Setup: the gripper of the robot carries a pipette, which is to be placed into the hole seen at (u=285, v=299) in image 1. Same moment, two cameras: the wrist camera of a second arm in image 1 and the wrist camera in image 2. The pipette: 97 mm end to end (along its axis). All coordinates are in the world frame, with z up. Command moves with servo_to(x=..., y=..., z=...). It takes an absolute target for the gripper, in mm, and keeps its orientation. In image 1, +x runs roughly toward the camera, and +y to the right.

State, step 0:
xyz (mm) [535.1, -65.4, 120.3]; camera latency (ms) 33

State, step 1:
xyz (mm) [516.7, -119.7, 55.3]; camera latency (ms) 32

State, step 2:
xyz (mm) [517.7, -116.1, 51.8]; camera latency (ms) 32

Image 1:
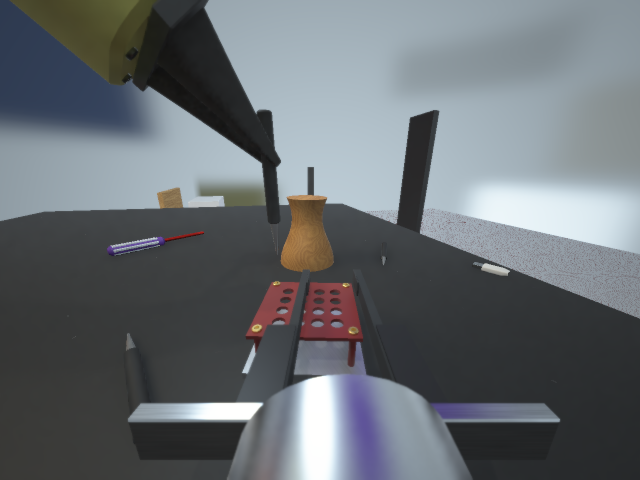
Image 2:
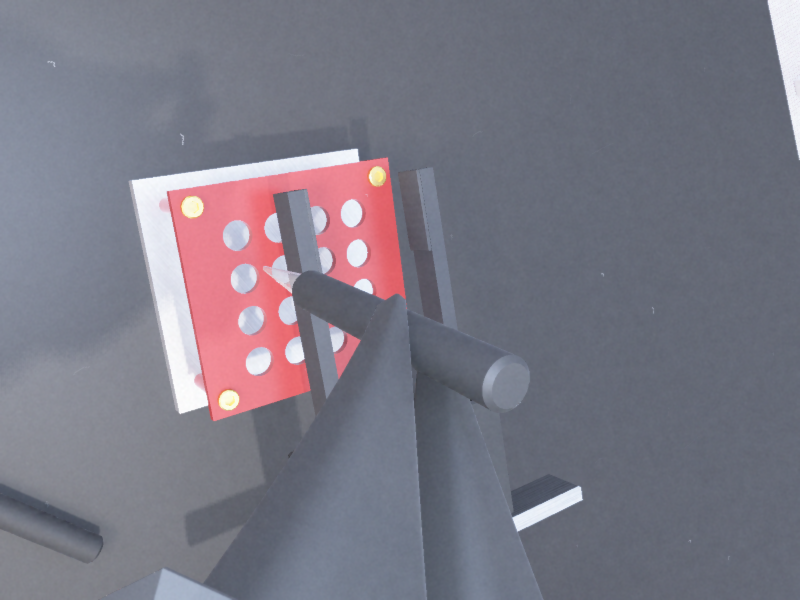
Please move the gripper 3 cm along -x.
servo_to(x=487.7, y=-116.1, z=51.8)

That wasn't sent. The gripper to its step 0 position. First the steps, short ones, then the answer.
Now at [517.7, -116.1, 51.8]
Move by [17.4, 50.7, 68.5]
x: 517.7 + 17.4 = 535.1
y: -116.1 + 50.7 = -65.4
z: 51.8 + 68.5 = 120.3
=> servo_to(x=535.1, y=-65.4, z=120.3)
